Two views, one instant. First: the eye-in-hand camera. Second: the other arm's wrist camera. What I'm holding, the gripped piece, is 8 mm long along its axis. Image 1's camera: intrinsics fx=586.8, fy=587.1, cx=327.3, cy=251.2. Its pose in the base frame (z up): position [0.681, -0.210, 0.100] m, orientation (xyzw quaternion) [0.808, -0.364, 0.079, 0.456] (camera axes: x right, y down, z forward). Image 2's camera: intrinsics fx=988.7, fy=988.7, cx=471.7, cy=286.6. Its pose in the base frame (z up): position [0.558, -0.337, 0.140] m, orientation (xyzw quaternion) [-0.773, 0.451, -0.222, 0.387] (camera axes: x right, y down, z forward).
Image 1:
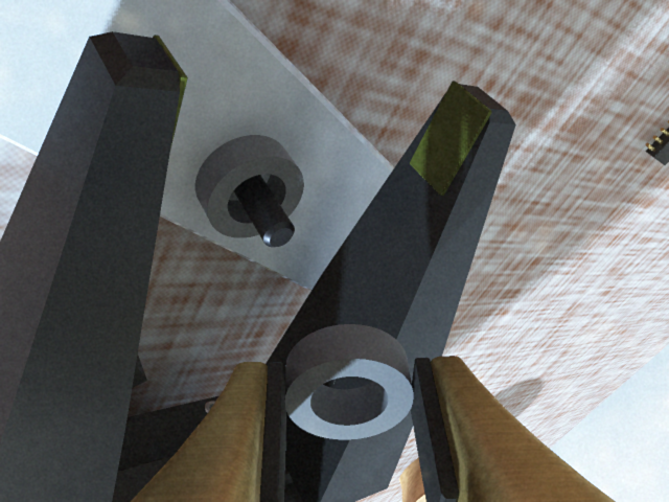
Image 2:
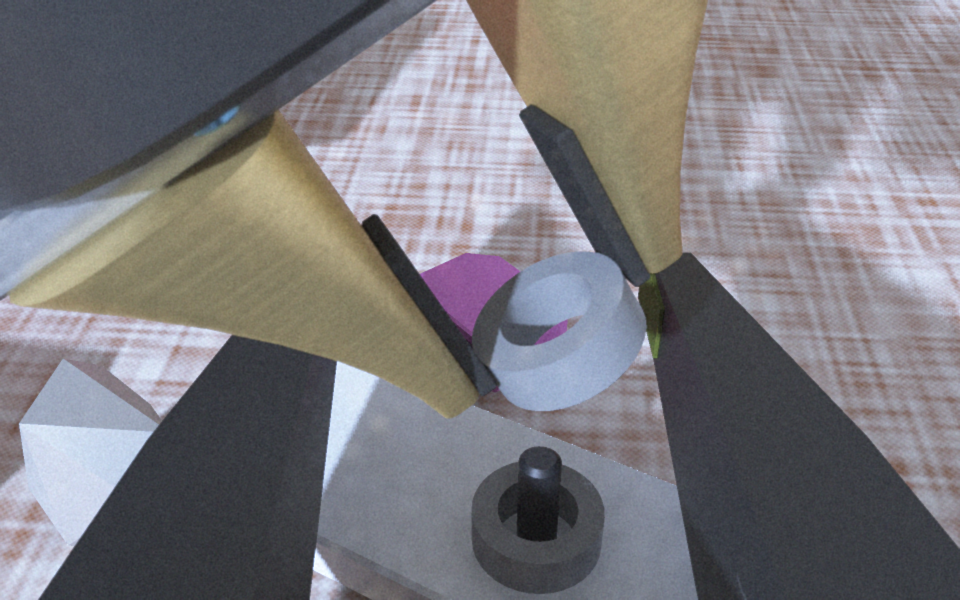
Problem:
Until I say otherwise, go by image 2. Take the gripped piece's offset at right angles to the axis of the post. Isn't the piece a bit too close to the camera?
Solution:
Yes
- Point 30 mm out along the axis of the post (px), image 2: (548, 301)
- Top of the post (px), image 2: (540, 458)
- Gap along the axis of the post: 26.8 mm
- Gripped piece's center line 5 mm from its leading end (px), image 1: (348, 388)
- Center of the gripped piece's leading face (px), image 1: (346, 365)
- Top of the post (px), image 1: (281, 237)
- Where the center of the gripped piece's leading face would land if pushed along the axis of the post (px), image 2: (561, 488)
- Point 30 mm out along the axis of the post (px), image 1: (357, 360)
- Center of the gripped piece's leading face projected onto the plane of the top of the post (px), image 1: (282, 260)
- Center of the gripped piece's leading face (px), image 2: (571, 349)
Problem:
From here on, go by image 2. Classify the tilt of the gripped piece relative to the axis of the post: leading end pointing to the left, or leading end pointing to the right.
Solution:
Right
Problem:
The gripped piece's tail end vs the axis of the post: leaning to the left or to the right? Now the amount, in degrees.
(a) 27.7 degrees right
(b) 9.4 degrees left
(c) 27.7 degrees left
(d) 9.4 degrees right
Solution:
c
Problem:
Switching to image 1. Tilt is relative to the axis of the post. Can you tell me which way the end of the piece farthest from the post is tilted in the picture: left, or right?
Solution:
Left
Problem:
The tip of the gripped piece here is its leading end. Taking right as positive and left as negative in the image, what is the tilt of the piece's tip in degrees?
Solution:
20.2°
